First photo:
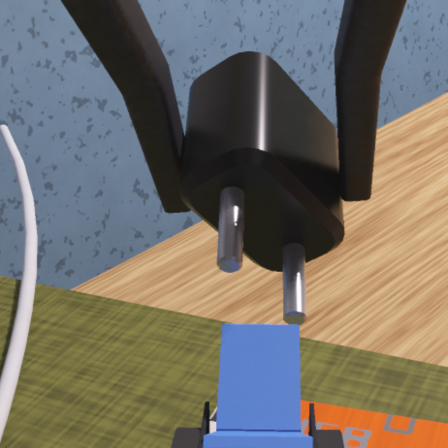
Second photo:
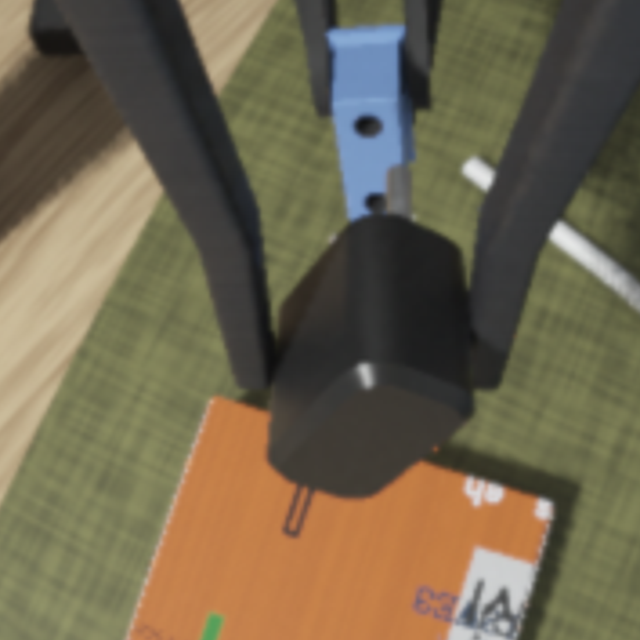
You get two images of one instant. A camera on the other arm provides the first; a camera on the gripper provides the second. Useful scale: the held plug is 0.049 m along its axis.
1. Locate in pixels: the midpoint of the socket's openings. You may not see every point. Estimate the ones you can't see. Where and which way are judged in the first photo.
[260, 377]

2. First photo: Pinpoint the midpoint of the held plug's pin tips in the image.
[263, 294]

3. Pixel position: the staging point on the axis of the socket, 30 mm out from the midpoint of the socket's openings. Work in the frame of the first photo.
[263, 242]

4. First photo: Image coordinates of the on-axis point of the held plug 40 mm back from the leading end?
[264, 140]

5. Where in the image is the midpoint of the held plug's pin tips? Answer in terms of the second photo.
[368, 207]

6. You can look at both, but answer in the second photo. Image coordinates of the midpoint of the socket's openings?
[372, 165]

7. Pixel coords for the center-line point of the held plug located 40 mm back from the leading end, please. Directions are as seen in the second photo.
[367, 394]

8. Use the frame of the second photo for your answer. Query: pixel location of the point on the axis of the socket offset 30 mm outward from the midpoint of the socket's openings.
[370, 283]

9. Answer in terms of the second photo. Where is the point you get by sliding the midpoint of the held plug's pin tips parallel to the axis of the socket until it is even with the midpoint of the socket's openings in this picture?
[370, 152]

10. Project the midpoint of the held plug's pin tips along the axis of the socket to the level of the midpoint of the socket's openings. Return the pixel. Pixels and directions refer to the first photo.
[262, 366]

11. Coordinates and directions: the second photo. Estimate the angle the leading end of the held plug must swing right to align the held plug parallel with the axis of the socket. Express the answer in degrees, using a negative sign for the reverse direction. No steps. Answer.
1

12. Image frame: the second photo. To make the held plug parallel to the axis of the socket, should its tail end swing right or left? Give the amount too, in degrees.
left, 1°

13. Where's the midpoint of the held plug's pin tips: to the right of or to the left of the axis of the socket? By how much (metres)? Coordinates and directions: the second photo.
left, 0.0006 m

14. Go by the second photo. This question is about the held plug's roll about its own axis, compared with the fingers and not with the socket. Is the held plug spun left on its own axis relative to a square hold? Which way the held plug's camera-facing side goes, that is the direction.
no

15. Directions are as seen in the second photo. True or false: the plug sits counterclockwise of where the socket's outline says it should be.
False.

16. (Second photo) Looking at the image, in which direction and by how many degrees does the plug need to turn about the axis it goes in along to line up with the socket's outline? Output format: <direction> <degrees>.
counterclockwise 37

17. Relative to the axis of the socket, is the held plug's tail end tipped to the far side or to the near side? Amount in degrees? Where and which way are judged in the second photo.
0°

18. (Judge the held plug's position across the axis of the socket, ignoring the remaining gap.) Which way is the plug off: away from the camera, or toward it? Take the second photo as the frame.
toward

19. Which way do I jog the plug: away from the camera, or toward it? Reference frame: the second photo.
away
